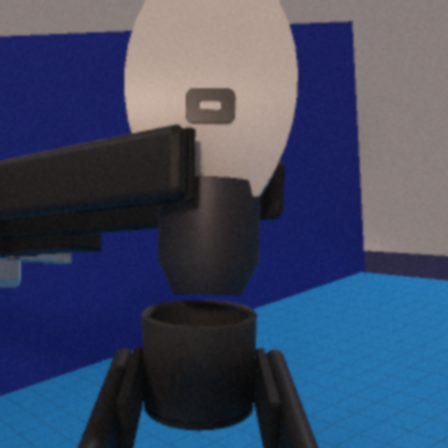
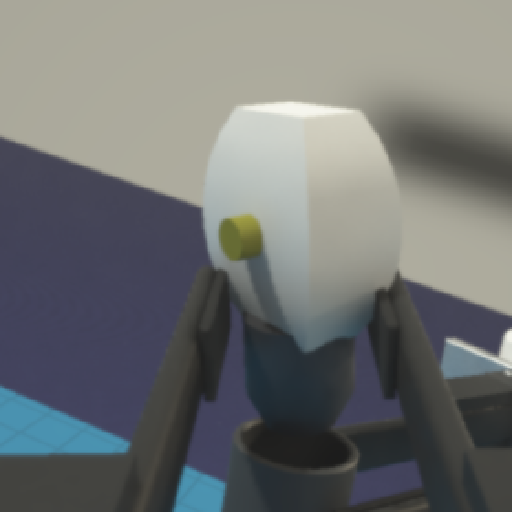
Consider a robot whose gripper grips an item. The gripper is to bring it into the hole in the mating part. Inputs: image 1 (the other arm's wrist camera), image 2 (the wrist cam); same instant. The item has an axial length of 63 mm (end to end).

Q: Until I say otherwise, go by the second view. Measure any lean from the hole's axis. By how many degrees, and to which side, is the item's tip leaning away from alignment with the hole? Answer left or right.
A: 10 degrees, right
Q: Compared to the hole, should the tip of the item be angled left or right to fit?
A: Left.
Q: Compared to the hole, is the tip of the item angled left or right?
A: Right.
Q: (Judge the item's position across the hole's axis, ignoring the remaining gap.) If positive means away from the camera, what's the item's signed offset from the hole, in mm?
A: +2.4 mm
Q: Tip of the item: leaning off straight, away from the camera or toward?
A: Away
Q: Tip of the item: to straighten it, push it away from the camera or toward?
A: Toward
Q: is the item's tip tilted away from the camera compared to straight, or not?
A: yes
